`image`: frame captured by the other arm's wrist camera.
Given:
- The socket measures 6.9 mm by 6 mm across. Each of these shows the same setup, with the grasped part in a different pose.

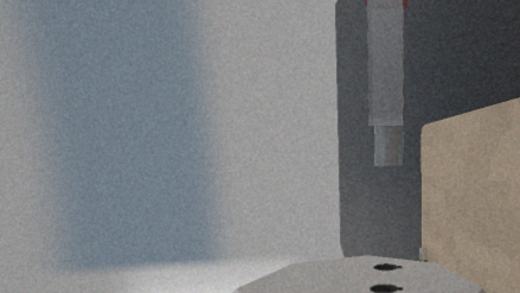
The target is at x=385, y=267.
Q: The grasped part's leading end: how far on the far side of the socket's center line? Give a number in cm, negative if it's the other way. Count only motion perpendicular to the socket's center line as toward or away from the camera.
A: -0.1
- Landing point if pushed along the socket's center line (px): x=387, y=268

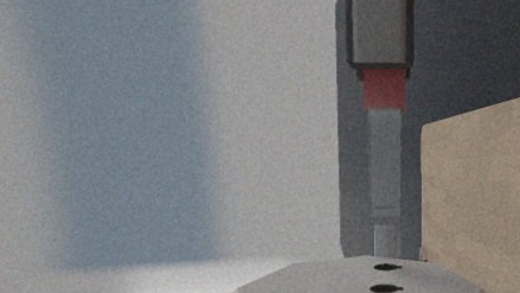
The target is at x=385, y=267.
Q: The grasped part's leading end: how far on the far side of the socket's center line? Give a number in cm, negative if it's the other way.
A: 0.0
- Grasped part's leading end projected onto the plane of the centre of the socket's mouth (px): x=385, y=267

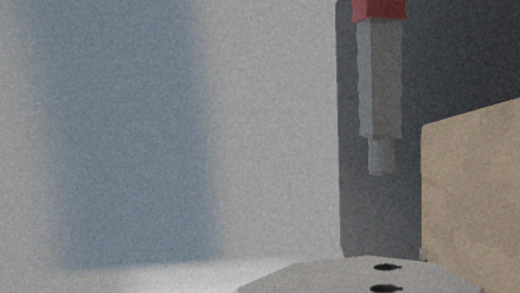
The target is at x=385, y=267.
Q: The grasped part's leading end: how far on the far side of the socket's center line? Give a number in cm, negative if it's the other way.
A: 0.7
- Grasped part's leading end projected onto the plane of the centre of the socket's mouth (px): x=381, y=259

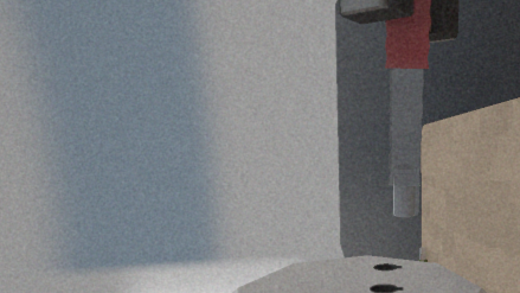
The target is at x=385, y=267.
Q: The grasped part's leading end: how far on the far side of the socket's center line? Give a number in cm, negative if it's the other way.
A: 0.5
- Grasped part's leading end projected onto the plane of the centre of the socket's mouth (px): x=403, y=260

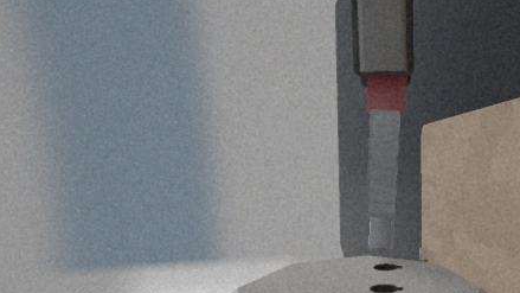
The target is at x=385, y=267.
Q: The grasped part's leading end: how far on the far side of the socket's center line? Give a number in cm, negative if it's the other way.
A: 0.6
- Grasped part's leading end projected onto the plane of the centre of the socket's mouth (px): x=379, y=259

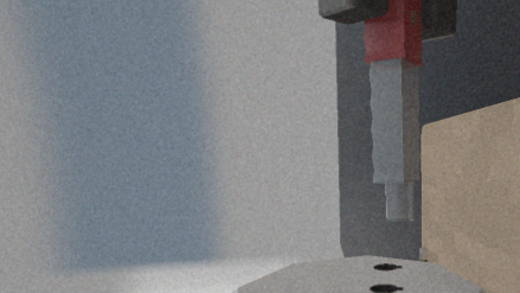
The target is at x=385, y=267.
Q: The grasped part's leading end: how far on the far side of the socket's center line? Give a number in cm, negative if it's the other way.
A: -0.3
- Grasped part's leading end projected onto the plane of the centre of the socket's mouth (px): x=398, y=270

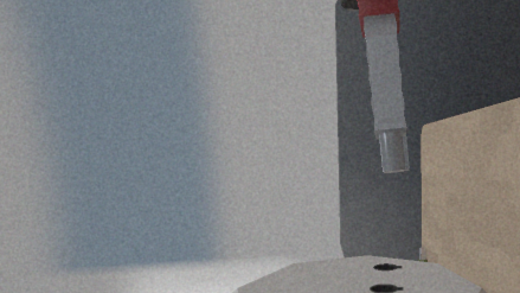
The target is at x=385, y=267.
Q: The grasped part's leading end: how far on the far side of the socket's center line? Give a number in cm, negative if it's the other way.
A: 0.2
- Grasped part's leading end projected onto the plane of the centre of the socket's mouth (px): x=394, y=264

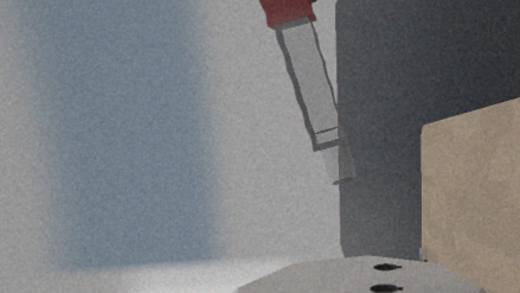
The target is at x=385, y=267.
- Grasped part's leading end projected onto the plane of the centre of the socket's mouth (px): x=344, y=267
